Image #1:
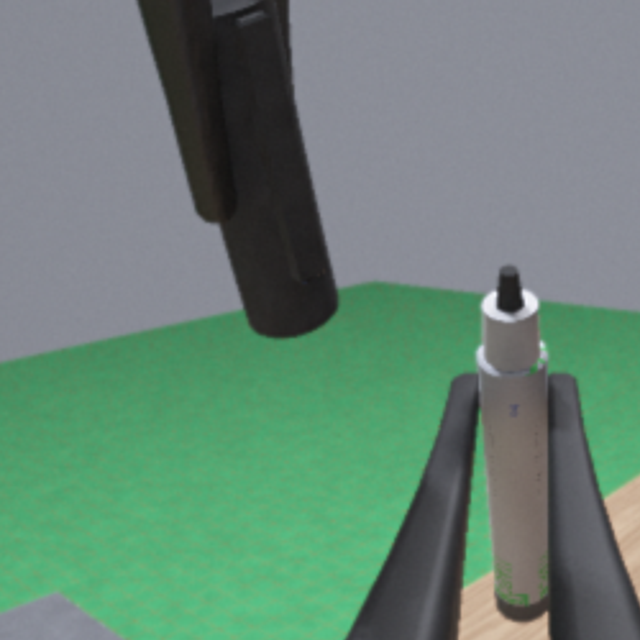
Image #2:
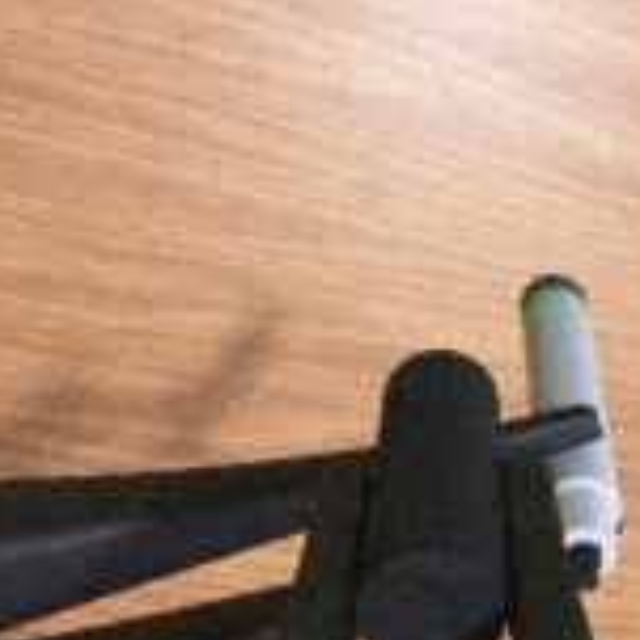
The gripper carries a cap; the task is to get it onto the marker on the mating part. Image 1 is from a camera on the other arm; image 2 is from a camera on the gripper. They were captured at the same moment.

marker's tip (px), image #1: (508, 270)
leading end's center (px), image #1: (293, 310)
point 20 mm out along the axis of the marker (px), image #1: (504, 160)
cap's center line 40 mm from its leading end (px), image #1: (233, 68)
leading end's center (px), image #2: (440, 402)
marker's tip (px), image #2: (587, 583)
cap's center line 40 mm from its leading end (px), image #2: (434, 565)
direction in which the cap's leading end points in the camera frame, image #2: [-0.01, -0.38, 0.93]
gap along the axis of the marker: 1.3 mm
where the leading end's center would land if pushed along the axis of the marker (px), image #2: (440, 397)
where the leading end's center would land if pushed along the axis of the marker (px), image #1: (295, 317)
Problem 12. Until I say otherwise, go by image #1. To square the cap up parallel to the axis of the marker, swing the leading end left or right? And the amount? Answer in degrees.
left, 3 deg
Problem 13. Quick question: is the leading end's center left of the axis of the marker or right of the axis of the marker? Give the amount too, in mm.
left, 34.5 mm
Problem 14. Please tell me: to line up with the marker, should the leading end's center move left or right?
right
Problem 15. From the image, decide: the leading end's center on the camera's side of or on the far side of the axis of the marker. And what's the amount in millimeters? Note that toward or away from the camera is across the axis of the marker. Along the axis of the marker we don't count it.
camera's side, 5.9 mm
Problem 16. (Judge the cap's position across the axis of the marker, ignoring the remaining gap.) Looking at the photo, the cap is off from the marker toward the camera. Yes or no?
Yes
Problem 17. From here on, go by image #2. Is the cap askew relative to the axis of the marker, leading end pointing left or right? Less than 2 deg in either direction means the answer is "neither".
neither
